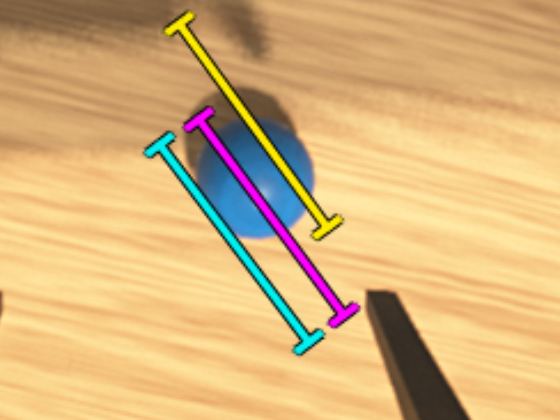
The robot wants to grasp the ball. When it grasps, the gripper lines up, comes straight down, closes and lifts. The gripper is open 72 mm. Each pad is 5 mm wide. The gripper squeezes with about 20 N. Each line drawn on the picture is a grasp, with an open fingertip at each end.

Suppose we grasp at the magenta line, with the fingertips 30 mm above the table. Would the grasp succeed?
No
